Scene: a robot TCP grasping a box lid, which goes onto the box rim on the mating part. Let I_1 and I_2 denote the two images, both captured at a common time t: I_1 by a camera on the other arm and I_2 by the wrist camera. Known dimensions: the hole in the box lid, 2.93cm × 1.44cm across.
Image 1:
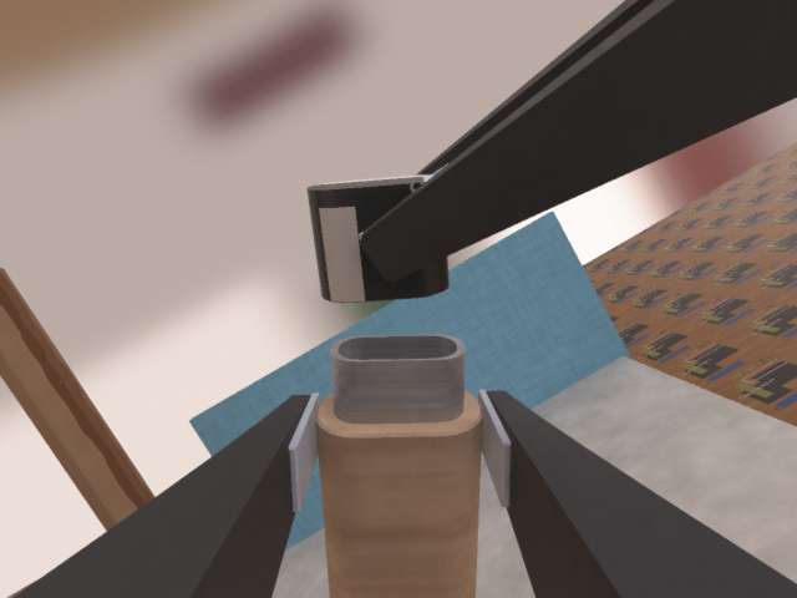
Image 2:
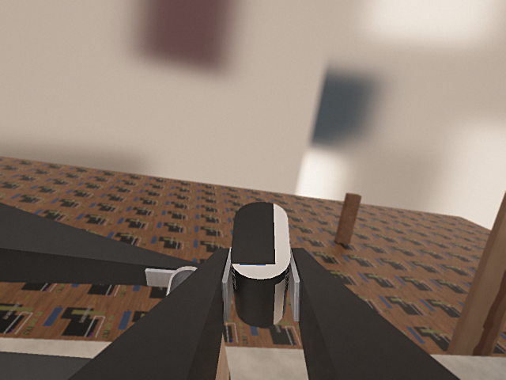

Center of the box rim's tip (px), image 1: x=397, y=347
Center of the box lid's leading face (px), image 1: x=385, y=289
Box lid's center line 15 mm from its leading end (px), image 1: x=380, y=233
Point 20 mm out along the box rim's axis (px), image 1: x=395, y=253
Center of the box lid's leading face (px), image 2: x=260, y=285
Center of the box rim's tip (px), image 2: x=183, y=297
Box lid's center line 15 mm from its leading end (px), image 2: x=260, y=260
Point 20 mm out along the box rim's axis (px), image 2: x=174, y=267
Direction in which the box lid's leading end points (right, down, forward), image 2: [0.02, 0.77, 0.63]
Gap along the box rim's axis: 3 mm
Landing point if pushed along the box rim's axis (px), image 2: x=260, y=290
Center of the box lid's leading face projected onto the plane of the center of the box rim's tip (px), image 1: x=385, y=302

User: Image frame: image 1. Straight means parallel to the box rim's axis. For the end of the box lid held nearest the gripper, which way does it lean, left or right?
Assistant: left

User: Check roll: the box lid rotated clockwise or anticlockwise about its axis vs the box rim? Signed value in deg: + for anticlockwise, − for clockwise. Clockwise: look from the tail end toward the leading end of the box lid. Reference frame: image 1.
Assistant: -2

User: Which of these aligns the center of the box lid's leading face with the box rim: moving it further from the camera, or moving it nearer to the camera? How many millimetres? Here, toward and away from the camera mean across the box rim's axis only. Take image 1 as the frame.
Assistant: Nearer, 30 mm

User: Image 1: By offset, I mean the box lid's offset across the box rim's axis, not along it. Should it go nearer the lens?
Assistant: Yes

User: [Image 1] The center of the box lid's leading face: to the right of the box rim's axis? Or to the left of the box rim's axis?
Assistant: Left

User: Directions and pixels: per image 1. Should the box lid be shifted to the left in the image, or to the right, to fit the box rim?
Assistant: It should be shifted to the right.

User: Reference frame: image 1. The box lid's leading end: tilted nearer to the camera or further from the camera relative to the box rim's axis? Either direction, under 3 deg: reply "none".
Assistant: none

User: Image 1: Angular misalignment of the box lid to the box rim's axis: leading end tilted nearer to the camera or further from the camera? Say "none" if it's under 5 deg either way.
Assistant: none
